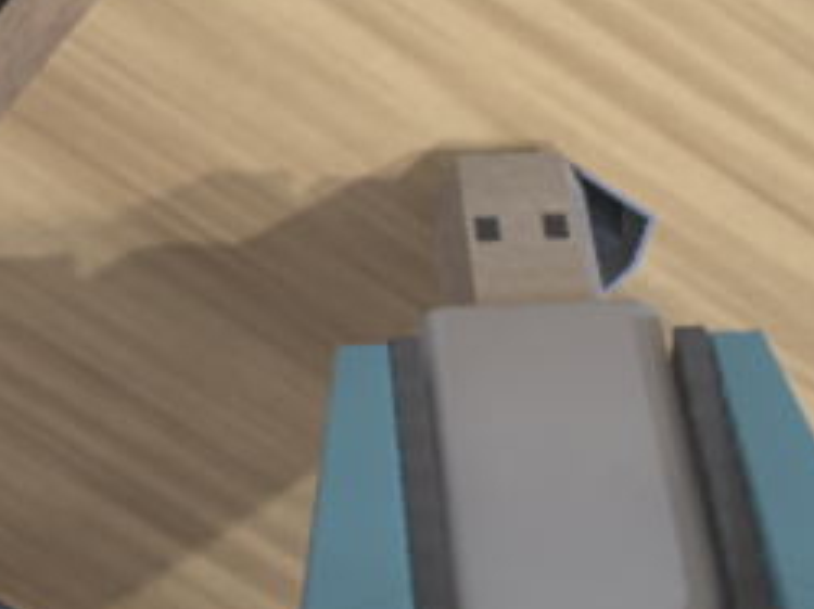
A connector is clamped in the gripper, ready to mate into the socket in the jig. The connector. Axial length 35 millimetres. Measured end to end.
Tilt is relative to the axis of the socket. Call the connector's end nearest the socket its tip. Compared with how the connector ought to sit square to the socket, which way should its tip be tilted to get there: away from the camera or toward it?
Away from the camera
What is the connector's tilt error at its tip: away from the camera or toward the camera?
The tip is off by 5.8° toward the camera.
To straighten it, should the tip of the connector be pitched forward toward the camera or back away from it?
The tip should be pitched back away from the camera.
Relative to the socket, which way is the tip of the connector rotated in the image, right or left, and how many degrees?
Left, 8.7 degrees
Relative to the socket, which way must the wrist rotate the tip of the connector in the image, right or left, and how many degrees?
Right, 8.7 degrees
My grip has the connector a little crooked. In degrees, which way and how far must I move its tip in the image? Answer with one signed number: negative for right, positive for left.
-8.7°
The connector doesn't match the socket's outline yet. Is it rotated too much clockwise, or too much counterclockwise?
It's rotated too much counterclockwise.
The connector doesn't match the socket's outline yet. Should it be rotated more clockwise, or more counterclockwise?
It should be rotated more clockwise.
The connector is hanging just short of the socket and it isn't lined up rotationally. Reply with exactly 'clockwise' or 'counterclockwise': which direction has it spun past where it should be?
counterclockwise
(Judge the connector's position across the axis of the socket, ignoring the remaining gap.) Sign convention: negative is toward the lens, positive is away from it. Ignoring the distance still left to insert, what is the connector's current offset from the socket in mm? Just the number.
-2.8
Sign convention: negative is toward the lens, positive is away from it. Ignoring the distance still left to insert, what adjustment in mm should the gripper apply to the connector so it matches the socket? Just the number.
2.8
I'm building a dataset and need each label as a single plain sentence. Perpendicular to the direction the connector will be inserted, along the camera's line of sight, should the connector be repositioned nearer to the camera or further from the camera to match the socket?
It should be repositioned further from the camera.
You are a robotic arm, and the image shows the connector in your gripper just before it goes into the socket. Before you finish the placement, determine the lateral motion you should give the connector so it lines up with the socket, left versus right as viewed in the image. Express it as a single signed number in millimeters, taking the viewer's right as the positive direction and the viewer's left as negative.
+3.1 mm
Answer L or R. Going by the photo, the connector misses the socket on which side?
L
